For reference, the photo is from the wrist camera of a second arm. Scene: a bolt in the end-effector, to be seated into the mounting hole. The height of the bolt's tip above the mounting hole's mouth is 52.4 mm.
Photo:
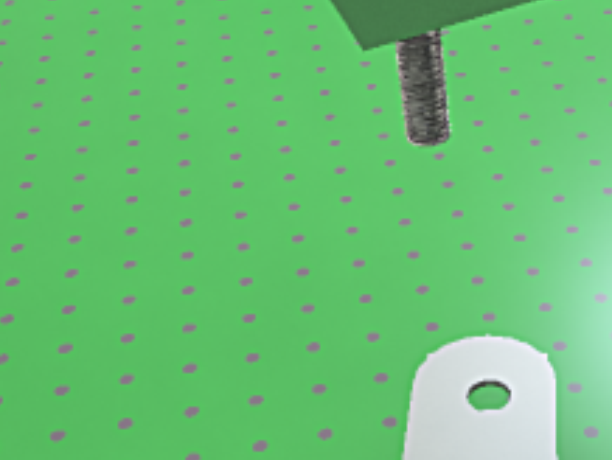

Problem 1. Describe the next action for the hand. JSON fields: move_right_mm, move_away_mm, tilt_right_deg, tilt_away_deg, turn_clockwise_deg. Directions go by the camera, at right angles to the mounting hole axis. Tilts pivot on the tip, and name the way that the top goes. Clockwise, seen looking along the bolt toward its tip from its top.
{"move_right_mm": 7.3, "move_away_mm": -13.2, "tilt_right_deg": 1, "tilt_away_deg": -6, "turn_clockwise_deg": 0}
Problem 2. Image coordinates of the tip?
(428,137)
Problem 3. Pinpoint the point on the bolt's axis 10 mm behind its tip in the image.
(422,84)
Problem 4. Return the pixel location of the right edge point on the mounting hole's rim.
(511,393)
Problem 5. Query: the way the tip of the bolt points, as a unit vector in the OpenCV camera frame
[0.02, 0.80, 0.60]
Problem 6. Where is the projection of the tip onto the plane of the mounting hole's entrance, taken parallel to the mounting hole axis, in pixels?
(448,352)
